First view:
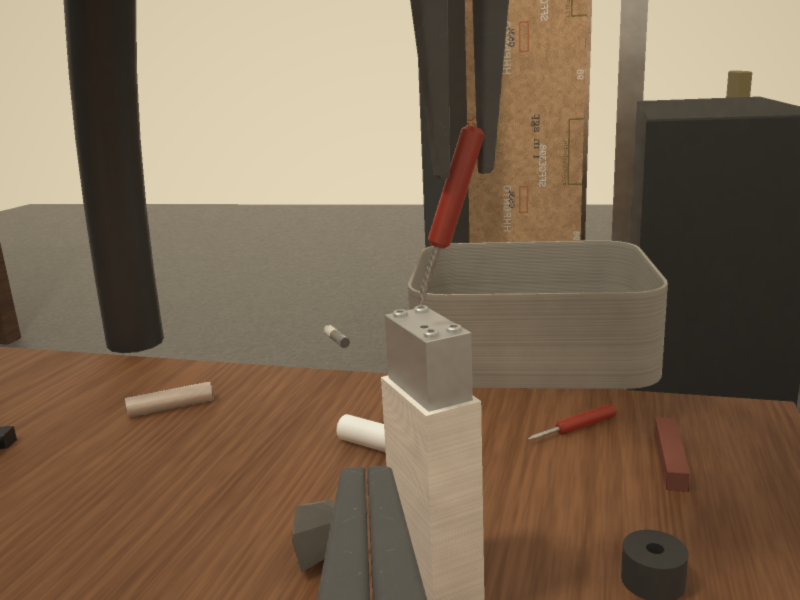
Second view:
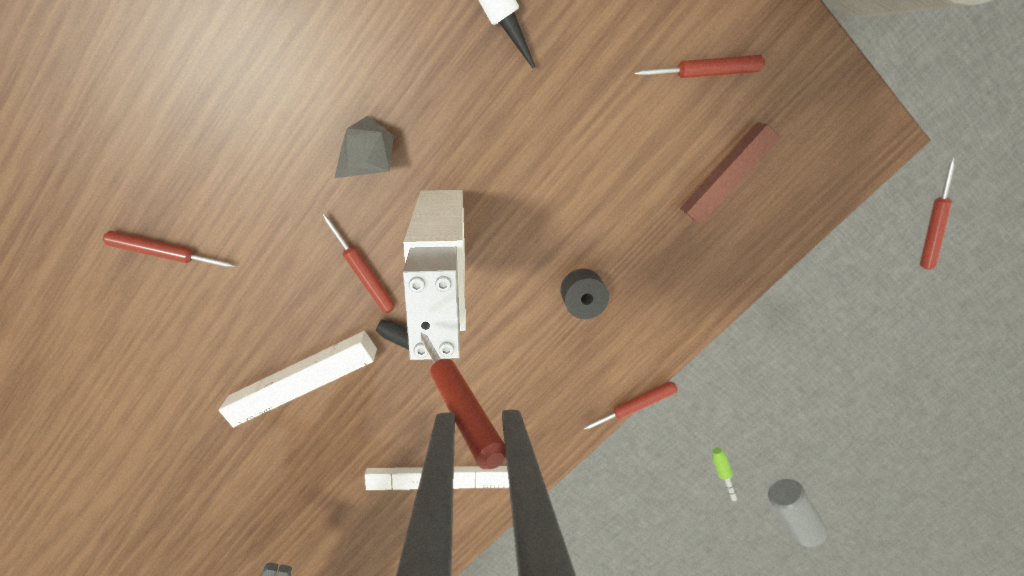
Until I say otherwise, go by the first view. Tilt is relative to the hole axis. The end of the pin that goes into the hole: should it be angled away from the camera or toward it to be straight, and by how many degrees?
Away from the camera, 6°
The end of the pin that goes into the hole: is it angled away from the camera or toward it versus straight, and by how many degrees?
Toward the camera, 6°
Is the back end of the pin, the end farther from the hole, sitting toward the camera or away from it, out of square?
Away from it
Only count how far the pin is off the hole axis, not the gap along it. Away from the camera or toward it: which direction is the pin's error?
Away from the camera.
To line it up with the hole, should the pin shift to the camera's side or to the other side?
the camera's side
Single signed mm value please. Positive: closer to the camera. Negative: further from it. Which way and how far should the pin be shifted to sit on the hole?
1
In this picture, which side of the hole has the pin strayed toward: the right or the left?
It has strayed toward the left.
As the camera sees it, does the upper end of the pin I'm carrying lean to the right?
Yes
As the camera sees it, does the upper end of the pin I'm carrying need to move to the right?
No
